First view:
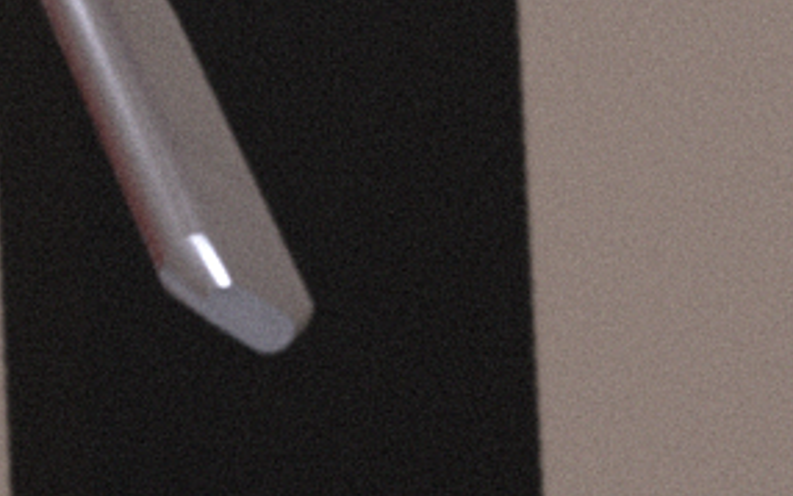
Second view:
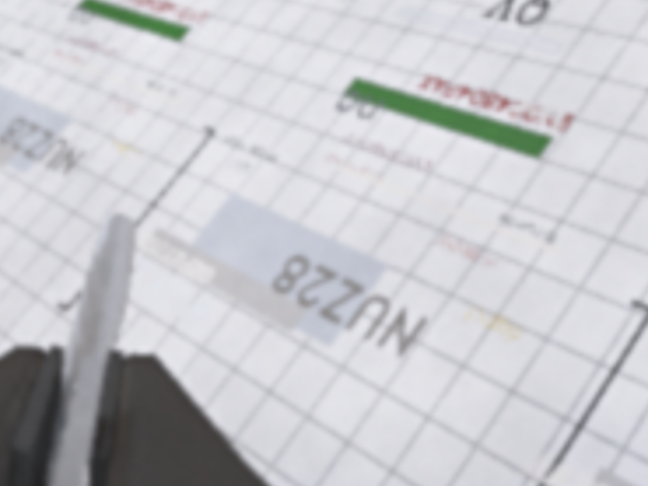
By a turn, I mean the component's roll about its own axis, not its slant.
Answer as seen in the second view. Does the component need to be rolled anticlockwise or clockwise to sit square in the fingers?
Anticlockwise
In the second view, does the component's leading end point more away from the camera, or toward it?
Away
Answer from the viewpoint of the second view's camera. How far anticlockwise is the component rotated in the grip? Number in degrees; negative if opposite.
-10
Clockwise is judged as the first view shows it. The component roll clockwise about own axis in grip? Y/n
No
